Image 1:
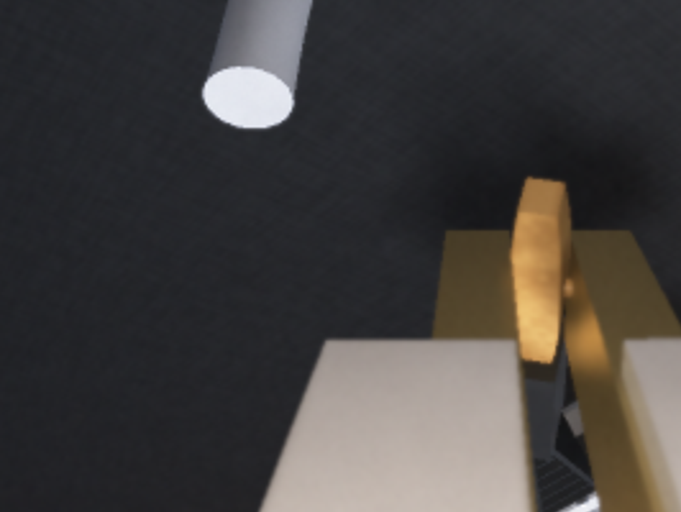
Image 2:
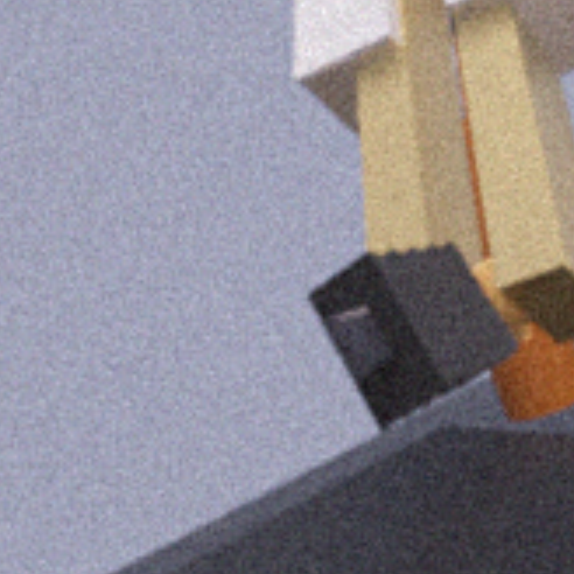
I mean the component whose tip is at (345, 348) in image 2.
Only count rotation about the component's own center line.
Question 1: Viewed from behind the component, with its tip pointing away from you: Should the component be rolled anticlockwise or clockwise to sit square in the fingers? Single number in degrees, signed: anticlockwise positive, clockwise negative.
13.0
